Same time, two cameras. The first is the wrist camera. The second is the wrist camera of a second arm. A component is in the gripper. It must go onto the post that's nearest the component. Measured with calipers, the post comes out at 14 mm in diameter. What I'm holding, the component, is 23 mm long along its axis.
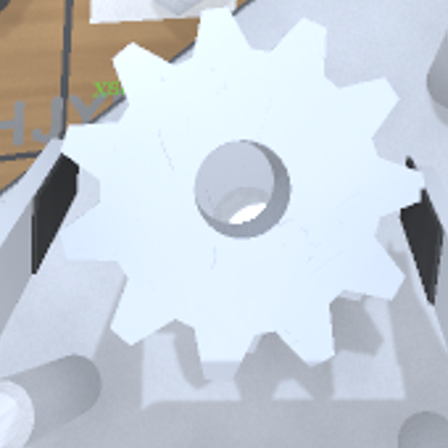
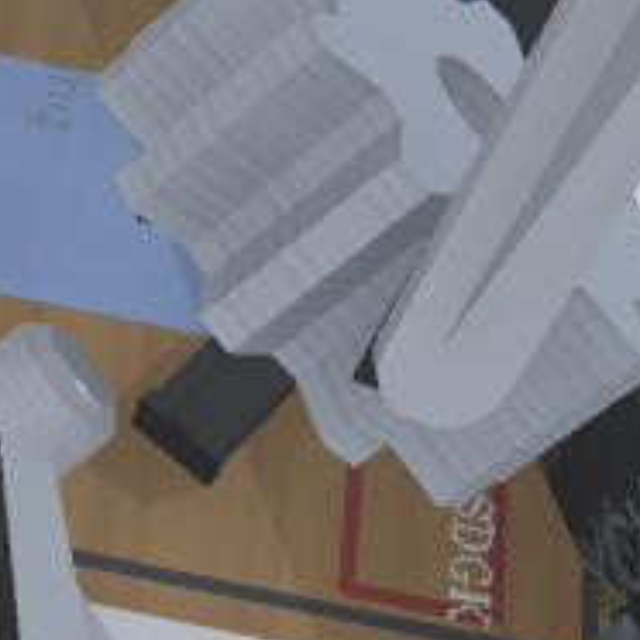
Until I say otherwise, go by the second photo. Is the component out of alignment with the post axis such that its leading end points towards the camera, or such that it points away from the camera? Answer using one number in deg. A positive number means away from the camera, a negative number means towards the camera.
13
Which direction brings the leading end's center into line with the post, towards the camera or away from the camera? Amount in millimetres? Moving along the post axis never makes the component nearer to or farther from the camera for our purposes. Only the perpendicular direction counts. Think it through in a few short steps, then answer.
Leading end at [305, 263], post at [83, 367]
Gap along the axis ≈ 22.6 mm
Pushed straight on, it lands at [121, 403]
Its miss has a component of 7.2 px away from the camera
Scale that way ≈ 2.41 px/mm
Offset = 7.2 / 2.41 = 3.0 mm
Answer: Towards, 3.0 mm
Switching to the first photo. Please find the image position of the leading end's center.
[232, 181]
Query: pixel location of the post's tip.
[246, 221]
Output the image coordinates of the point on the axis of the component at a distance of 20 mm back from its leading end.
[241, 187]
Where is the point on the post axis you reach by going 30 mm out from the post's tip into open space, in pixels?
[226, 213]
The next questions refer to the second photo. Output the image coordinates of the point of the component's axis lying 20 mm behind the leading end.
[464, 135]
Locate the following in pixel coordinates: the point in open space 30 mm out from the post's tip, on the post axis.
[329, 176]
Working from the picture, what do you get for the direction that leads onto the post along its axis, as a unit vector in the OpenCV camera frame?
[-0.74, 0.62, 0.24]
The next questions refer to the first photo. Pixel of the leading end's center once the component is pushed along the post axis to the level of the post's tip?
[246, 191]
